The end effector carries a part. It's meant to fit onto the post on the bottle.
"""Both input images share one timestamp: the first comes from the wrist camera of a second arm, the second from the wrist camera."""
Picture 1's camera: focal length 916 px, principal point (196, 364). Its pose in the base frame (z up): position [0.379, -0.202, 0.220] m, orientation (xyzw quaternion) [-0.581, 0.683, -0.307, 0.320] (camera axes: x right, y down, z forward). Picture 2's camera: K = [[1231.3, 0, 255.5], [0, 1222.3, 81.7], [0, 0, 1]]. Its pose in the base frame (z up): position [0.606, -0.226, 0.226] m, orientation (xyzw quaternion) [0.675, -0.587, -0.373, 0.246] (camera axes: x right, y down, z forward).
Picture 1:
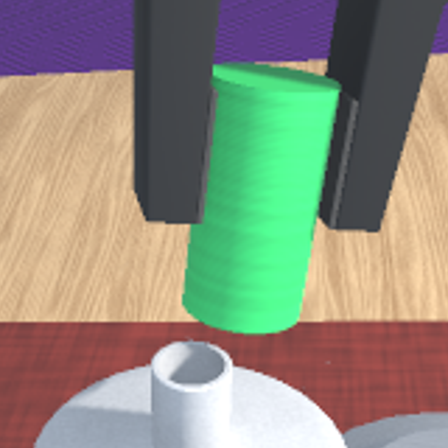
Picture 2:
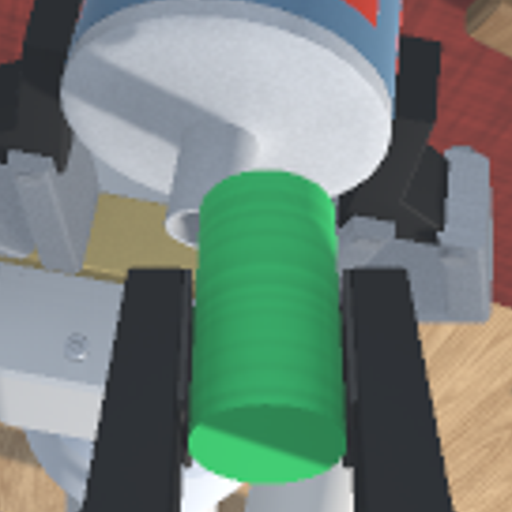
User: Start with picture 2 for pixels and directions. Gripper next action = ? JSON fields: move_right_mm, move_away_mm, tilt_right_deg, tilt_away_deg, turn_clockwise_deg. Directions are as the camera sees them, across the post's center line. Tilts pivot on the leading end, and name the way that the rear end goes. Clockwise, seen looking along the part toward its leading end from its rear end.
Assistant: {"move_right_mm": -7.1, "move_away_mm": 9.8, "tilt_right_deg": -6, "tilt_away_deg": 10, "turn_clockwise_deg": 0}

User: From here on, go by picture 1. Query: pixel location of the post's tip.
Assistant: (191, 364)

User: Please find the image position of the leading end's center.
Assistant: (240, 308)

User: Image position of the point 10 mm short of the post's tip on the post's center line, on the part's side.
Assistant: (192, 298)

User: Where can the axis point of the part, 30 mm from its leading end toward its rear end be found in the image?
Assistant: (273, 81)

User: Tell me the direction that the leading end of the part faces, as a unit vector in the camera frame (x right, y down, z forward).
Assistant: [-0.11, 0.88, 0.47]

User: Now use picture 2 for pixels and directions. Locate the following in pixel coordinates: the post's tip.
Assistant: (204, 230)

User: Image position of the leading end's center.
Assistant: (267, 212)

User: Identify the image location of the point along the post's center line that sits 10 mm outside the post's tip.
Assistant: (192, 301)

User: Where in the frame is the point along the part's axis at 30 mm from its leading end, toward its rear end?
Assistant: (267, 441)

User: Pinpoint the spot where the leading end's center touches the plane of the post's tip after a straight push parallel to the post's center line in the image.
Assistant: (268, 200)

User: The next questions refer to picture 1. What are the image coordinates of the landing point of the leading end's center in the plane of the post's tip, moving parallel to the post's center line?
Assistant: (240, 318)

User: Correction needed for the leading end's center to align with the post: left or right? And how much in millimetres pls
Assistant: Left, 6 mm

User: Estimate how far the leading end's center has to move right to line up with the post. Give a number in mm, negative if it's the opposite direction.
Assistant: -6

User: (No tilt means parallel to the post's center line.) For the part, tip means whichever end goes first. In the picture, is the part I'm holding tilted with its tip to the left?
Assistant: Yes
